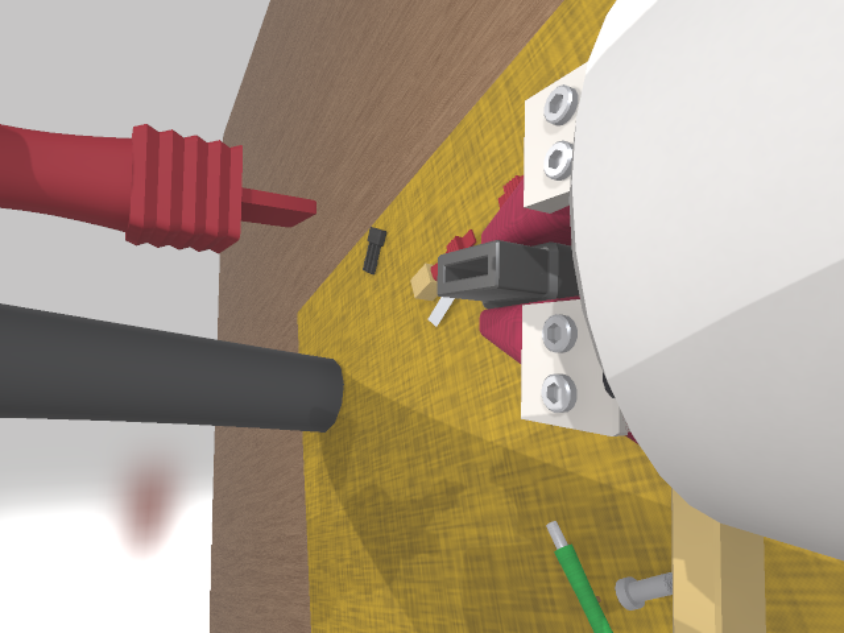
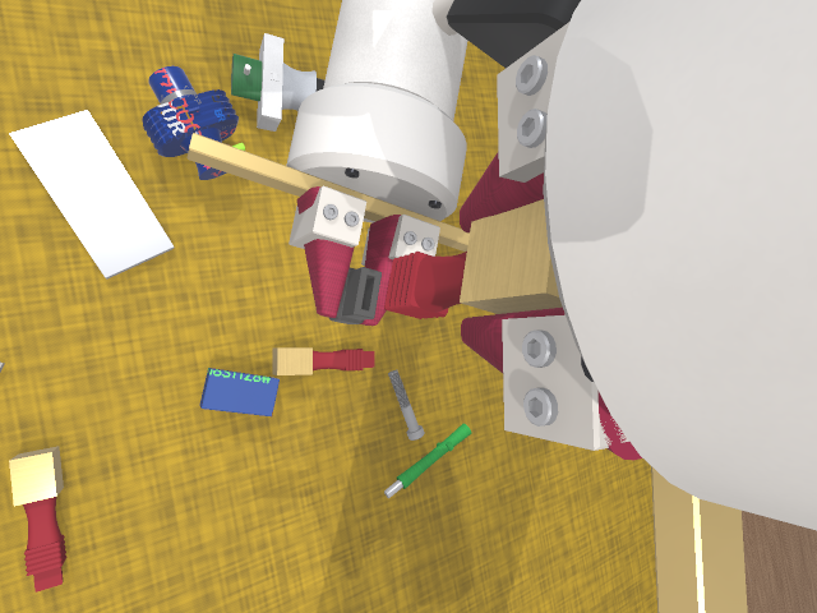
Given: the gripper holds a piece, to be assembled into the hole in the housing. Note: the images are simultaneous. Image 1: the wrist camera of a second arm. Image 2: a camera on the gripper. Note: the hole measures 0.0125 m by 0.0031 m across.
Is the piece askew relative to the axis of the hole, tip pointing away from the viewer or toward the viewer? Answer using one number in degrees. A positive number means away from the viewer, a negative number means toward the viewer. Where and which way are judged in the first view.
+1.2
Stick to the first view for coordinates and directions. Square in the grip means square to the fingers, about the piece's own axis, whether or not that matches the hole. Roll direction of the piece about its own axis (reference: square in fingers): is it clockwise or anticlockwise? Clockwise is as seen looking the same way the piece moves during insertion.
clockwise
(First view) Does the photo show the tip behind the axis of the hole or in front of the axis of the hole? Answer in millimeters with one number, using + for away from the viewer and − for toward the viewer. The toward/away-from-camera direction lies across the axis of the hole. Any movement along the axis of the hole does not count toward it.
+4.9
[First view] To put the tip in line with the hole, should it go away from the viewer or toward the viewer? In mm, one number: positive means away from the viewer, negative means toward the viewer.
-4.9
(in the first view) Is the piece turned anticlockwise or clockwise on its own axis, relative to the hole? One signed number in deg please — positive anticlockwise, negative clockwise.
-1.1
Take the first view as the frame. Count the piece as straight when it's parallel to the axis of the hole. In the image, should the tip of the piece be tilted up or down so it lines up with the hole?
down
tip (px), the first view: (303, 215)
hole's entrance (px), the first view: (464, 270)
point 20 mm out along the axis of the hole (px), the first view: (364, 255)
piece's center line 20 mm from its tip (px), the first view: (157, 192)
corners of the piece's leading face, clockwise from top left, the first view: (292, 216), (316, 201), (316, 213), (291, 227)
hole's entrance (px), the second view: (368, 292)
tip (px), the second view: (389, 292)
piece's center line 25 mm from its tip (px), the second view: (437, 283)
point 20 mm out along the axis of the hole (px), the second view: (394, 287)
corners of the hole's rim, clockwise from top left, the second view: (367, 275), (375, 277), (369, 310), (361, 309)
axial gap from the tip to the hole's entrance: 29.1 mm
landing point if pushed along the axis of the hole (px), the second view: (352, 299)
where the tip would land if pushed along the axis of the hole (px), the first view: (453, 242)
